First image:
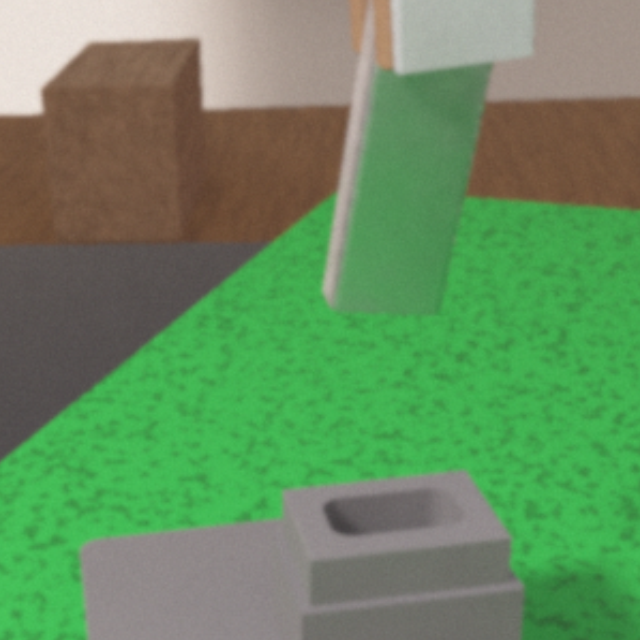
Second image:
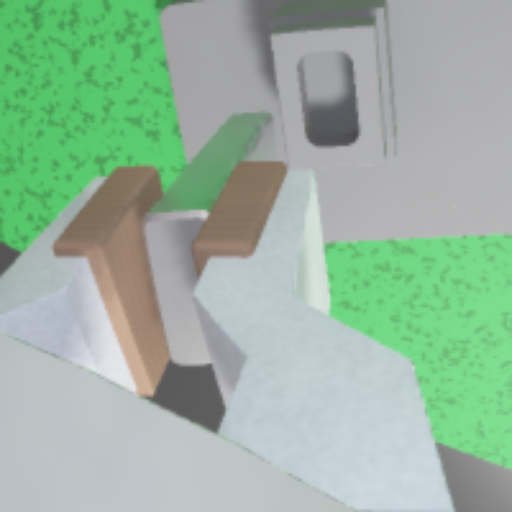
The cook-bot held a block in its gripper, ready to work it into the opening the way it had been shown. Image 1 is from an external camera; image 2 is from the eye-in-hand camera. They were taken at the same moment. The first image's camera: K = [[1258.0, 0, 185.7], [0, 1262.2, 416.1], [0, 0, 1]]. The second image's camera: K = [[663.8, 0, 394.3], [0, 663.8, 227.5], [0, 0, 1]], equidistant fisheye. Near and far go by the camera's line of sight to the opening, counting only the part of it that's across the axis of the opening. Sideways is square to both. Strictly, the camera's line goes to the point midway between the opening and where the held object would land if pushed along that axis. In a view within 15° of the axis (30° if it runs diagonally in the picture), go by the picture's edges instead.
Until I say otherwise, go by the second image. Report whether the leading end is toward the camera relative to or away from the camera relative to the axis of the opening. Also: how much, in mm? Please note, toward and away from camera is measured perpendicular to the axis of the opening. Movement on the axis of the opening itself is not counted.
5 mm away
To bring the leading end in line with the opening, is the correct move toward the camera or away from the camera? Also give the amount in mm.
5 mm toward
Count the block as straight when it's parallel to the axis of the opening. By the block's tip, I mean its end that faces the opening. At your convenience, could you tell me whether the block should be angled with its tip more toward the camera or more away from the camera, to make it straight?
Toward
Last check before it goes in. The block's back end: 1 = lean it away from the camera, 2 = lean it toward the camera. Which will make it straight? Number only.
1
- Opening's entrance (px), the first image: (392, 511)
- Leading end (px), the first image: (380, 304)
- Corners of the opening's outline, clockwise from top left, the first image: (318, 500), (446, 486), (470, 523), (334, 538)
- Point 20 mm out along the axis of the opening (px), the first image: (394, 409)
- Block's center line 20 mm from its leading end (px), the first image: (401, 193)
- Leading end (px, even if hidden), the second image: (255, 161)
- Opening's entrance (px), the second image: (328, 100)
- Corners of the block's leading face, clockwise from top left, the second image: (231, 117), (269, 113), (279, 205), (242, 207)
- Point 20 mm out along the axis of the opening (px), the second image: (317, 130)
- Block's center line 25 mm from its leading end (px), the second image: (233, 204)
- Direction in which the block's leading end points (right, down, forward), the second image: [-0.06, -0.36, 0.93]
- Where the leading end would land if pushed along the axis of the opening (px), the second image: (286, 103)
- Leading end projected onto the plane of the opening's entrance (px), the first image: (378, 483)
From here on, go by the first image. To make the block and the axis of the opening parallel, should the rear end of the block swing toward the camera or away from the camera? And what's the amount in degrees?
3° away
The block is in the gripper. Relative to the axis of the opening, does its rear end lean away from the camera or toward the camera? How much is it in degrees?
3° toward
